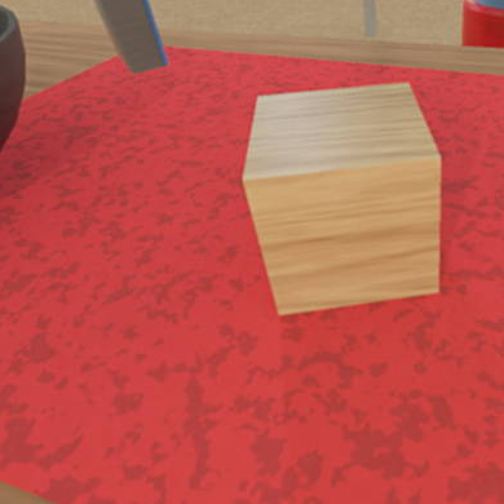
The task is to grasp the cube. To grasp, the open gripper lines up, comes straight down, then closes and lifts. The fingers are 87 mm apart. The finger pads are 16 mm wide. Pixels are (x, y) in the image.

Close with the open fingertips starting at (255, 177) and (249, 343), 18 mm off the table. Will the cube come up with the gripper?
No
